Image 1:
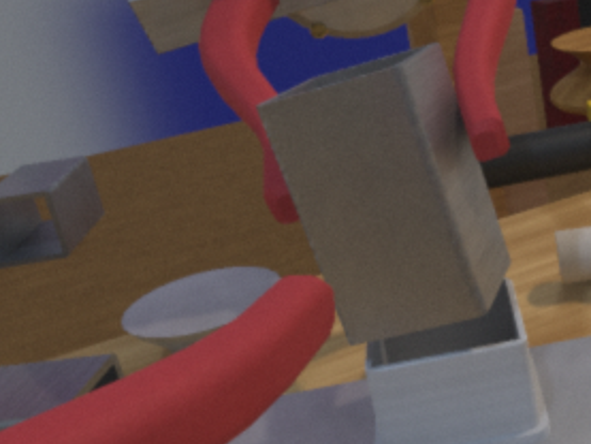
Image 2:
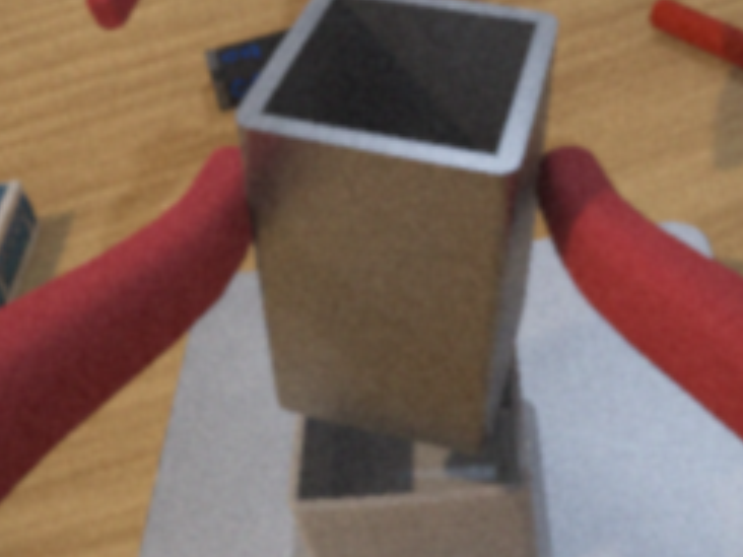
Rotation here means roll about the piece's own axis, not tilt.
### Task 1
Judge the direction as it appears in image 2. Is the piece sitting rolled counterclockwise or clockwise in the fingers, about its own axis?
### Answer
Clockwise

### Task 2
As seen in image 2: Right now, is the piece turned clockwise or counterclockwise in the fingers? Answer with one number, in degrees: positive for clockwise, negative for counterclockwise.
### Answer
16

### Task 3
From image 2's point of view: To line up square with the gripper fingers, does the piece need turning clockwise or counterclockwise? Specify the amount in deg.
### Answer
16 degrees counterclockwise
